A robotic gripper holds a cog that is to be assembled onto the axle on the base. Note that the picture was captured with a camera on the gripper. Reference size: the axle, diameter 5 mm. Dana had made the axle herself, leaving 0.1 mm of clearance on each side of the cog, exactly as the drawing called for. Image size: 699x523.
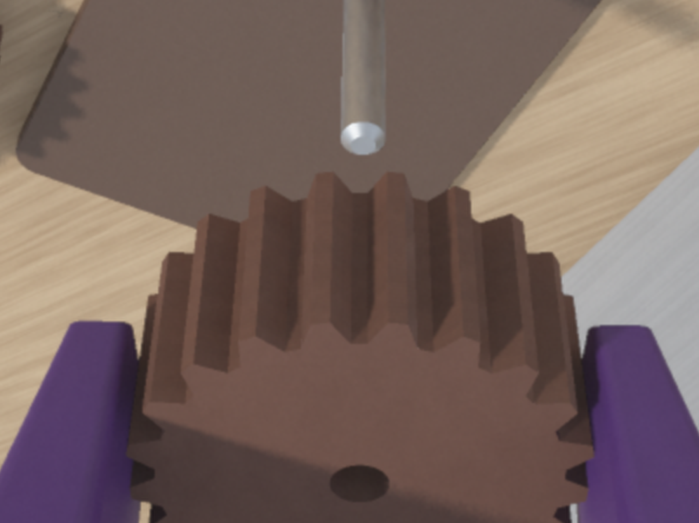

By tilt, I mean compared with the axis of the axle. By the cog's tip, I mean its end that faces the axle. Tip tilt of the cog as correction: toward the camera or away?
As correction, the tip should be tilted 4.7° toward the camera.
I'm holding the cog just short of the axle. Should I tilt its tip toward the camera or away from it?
Toward the camera.
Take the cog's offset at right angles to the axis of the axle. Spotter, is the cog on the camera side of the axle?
Yes
